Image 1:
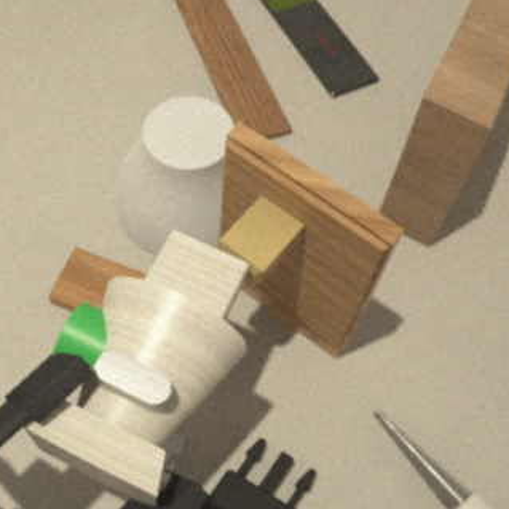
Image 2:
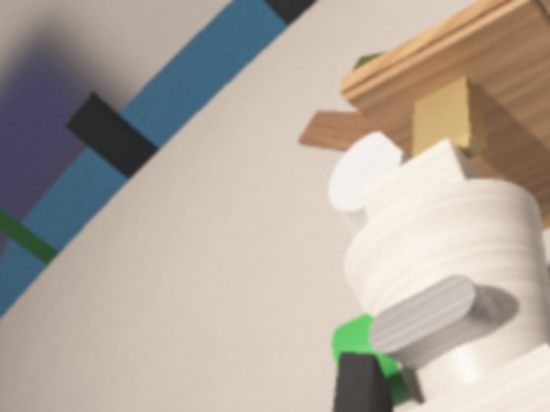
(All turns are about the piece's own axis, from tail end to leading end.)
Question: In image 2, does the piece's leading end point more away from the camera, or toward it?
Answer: away
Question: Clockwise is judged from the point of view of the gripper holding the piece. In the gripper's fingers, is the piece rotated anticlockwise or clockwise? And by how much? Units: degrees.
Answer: 30° anticlockwise
